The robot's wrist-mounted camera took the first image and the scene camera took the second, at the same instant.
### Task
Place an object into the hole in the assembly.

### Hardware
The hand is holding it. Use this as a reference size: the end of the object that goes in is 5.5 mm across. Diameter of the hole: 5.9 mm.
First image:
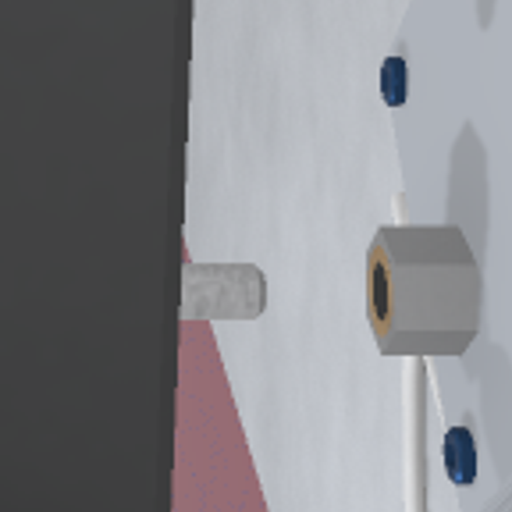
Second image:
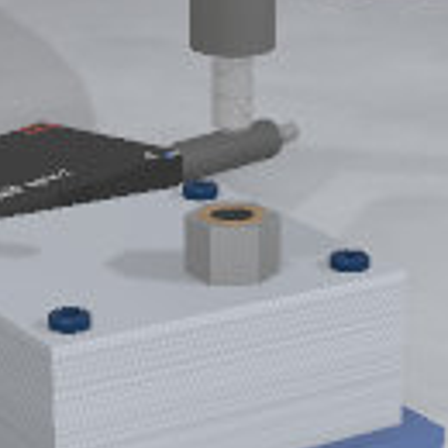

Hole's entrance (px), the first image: (380, 291)
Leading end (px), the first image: (263, 291)
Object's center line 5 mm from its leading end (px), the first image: (213, 291)
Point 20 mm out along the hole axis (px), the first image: (181, 291)
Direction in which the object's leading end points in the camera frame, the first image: [1.00, 0.00, 0.00]
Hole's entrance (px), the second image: (232, 214)
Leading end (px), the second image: (232, 129)
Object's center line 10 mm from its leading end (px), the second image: (232, 54)
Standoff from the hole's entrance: 12 mm
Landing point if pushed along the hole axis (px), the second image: (232, 214)
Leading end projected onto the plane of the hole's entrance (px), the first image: (380, 291)
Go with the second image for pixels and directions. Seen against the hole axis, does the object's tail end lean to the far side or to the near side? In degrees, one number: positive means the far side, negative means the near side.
0
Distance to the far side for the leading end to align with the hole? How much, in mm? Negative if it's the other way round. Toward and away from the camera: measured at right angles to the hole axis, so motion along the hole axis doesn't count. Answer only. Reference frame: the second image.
0
